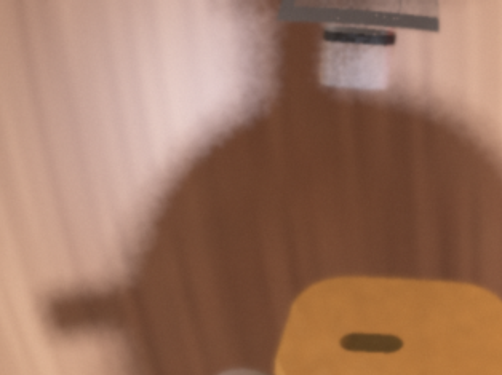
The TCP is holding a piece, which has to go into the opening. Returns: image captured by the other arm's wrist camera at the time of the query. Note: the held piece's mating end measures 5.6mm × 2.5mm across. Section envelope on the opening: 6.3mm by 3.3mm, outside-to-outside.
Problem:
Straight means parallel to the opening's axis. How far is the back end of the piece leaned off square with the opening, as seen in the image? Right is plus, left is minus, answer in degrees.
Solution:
3°
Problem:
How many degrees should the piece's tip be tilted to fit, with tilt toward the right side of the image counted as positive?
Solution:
3°
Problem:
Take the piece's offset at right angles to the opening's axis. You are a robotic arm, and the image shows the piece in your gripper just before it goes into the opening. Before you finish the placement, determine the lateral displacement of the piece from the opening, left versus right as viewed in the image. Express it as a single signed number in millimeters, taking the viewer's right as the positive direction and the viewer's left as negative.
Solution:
-2 mm
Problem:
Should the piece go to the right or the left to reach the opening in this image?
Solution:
The right
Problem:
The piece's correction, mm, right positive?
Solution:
2 mm
